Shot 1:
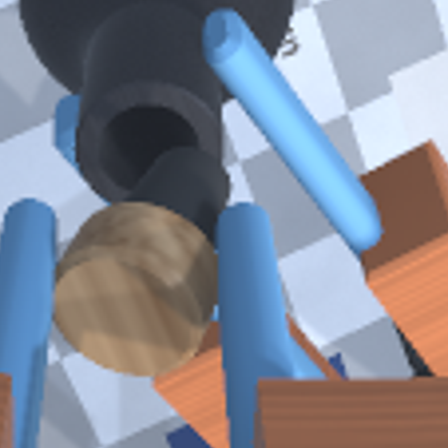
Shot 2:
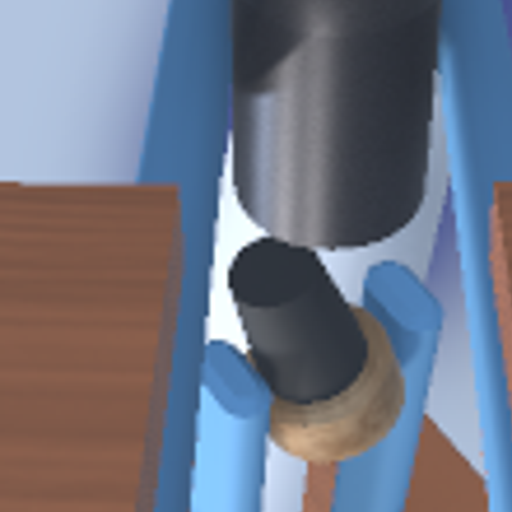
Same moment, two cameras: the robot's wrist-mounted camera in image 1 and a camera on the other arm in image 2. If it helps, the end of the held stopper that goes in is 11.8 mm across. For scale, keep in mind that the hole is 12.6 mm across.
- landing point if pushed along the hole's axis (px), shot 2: (272, 189)
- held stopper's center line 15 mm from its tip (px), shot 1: (153, 256)
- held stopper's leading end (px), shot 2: (272, 270)
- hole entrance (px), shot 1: (149, 150)
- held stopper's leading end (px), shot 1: (191, 181)
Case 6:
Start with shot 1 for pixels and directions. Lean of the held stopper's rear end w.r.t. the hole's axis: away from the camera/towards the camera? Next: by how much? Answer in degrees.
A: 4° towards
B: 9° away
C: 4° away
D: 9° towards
C
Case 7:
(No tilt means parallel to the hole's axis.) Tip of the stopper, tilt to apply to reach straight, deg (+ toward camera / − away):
-4°
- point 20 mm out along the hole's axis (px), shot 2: (324, 318)
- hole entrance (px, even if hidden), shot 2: (329, 183)
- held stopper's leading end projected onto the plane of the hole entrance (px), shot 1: (190, 135)
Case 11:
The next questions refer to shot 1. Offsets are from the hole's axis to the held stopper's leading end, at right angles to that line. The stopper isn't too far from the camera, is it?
No, it isn't.
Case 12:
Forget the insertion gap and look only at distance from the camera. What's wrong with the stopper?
Too close to the camera.
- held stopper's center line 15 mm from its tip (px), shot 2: (310, 351)
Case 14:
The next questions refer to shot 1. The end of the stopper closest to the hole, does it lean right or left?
It leans right.
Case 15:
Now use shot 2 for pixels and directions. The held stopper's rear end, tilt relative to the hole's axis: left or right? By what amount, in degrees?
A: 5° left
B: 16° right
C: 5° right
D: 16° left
B
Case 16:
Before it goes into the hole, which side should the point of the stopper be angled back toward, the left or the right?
It should be angled back toward the right.
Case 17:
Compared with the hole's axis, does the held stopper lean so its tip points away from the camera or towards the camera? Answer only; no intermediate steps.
towards
